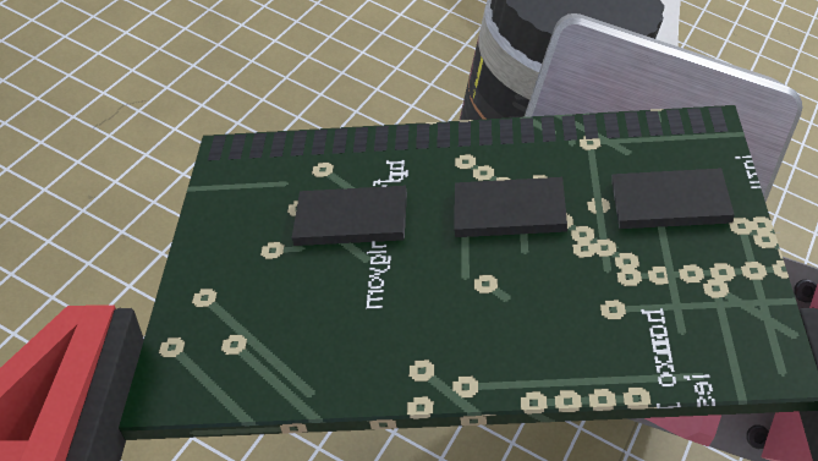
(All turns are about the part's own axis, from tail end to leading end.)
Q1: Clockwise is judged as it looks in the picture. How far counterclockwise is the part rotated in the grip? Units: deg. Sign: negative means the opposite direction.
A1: 4.2

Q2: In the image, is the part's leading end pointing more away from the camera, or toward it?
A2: away
